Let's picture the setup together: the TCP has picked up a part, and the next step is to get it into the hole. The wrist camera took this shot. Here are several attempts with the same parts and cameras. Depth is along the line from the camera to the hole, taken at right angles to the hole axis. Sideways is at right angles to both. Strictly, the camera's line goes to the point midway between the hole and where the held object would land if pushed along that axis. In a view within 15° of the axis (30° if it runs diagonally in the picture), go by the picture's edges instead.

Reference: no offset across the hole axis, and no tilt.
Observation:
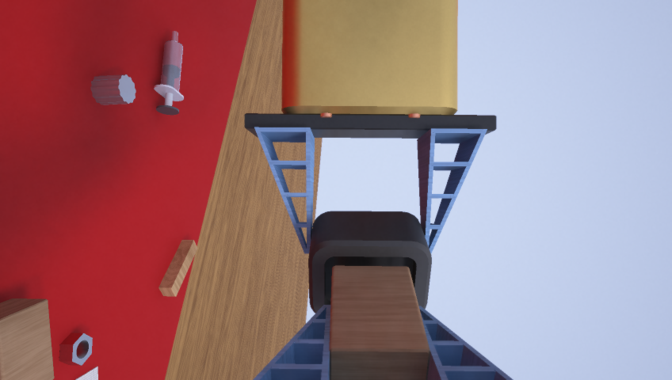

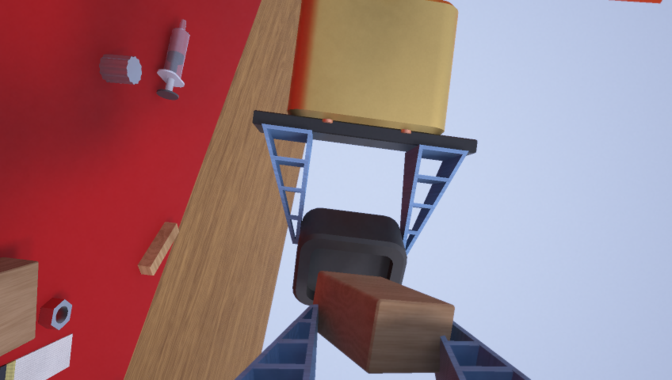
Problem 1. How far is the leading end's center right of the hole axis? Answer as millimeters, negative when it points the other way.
-1
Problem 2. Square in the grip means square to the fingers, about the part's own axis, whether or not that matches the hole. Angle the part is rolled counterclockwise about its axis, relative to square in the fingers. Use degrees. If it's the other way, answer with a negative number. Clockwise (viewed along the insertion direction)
-10
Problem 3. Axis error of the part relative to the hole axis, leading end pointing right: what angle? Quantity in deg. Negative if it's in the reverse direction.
-27
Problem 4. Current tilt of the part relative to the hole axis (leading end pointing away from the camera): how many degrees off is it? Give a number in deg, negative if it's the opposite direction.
+21
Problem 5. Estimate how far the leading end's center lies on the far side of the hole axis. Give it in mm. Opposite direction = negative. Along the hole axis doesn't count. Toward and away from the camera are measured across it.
-3
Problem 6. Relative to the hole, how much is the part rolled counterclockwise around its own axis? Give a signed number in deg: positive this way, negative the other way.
-8

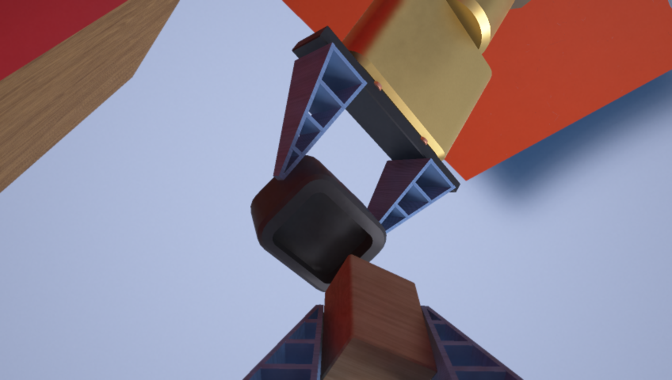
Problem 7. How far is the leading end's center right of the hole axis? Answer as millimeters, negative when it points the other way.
+5
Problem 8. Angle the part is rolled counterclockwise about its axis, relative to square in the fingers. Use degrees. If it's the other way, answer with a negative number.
-27
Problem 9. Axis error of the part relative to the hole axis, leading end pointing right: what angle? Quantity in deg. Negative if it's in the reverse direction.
+16
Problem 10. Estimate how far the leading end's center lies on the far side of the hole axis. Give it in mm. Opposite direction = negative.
+21
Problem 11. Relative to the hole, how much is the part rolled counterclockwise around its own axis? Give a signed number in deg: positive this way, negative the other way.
+20

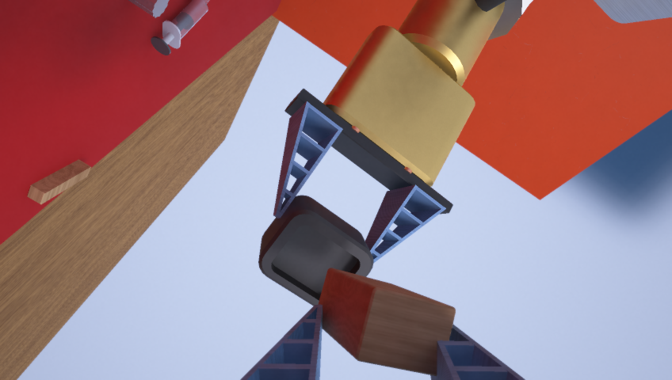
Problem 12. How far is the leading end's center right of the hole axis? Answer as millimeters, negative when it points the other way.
+11
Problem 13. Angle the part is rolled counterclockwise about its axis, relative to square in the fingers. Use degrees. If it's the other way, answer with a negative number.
-16
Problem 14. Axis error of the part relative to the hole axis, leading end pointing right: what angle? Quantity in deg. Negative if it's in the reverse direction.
-16
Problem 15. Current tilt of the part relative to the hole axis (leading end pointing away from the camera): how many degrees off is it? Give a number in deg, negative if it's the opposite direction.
+13
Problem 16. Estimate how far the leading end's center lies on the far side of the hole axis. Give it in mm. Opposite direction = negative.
+4
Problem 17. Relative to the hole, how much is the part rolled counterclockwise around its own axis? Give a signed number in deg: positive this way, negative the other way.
+17

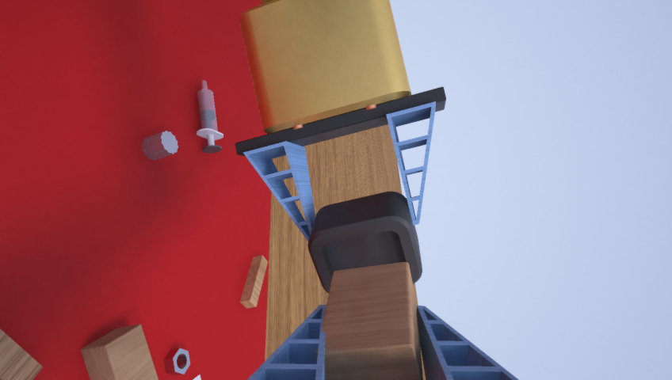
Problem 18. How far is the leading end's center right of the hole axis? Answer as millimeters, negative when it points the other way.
+4
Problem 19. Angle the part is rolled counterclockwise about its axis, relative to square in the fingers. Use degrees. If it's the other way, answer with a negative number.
+14
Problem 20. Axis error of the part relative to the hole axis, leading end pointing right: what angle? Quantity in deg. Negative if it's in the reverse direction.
+1
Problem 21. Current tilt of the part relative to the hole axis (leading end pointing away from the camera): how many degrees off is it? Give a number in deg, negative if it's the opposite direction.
+1
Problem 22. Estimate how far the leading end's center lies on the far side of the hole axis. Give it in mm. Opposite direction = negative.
-5
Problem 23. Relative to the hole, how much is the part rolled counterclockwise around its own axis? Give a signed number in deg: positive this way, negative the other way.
-3

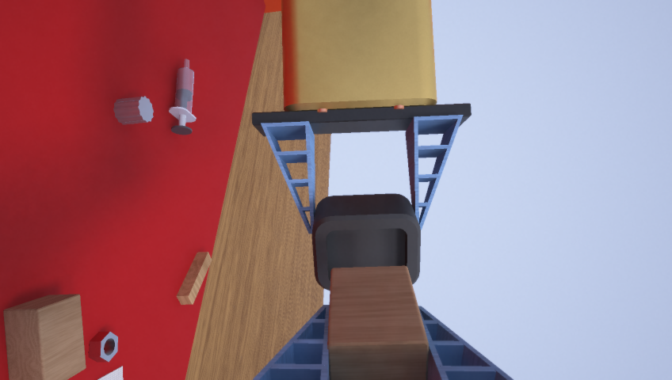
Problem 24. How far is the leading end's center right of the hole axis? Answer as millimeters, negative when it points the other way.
0
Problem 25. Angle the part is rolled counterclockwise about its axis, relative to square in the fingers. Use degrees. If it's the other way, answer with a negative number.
+3
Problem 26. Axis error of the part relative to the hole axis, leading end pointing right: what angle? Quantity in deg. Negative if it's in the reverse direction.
0
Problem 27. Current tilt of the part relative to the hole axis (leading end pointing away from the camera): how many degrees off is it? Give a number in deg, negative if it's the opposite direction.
0
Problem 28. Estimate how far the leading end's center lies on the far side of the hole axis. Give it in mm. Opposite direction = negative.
+1
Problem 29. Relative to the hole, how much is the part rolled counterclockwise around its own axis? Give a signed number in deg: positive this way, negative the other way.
0

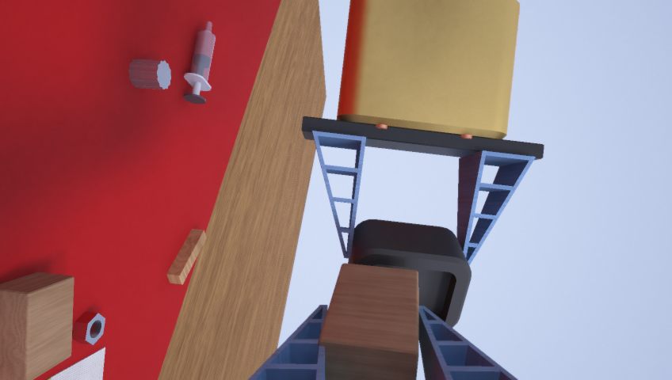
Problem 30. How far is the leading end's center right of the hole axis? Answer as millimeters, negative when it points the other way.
-11
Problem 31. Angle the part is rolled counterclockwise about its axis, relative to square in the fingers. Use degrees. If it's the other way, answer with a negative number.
0
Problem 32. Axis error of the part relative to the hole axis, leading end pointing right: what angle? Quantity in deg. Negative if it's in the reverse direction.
+8
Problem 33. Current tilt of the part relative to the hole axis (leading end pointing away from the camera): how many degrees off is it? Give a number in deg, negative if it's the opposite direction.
+2
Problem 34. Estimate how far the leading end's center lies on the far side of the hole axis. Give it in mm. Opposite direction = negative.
-8
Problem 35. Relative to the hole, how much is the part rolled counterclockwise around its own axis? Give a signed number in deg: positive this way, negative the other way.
+6

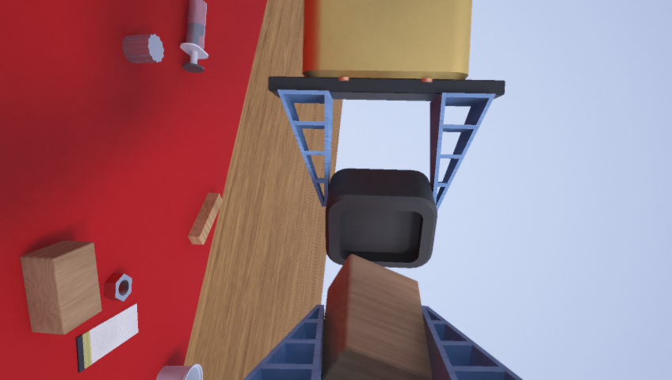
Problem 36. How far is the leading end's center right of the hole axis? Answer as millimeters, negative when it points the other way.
-4
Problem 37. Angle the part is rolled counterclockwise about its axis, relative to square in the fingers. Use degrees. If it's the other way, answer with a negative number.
-25
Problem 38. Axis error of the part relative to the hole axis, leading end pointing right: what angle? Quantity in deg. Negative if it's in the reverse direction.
0
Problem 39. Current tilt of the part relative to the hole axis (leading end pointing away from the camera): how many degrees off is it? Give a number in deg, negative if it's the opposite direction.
0
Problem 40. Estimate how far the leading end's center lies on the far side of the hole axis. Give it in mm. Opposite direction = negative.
+4
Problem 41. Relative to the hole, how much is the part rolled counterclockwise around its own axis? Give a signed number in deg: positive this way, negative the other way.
-25
